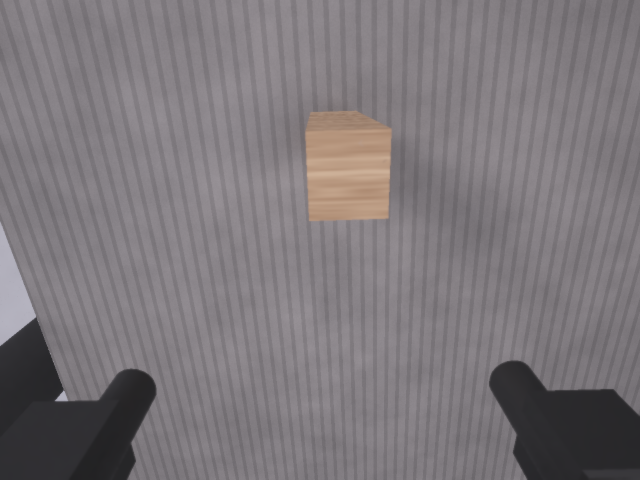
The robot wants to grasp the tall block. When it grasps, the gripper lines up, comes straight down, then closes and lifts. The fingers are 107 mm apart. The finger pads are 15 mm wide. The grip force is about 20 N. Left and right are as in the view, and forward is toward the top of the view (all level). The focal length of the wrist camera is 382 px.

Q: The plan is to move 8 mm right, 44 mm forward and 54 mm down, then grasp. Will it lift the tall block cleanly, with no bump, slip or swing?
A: Yes

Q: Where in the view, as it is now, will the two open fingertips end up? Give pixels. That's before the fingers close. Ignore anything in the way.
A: [211, 206] and [469, 200]

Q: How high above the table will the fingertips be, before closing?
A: 109 mm

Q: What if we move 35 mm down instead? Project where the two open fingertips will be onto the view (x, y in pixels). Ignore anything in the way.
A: [190, 322] and [452, 317]

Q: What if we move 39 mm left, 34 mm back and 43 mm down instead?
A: [119, 377] and [351, 371]

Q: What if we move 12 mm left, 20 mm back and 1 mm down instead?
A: [133, 426] and [442, 419]

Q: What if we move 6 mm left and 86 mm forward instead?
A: [78, 102] and [518, 93]

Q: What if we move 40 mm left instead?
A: [32, 384] and [363, 376]

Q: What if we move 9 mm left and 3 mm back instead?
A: [132, 391] and [459, 384]
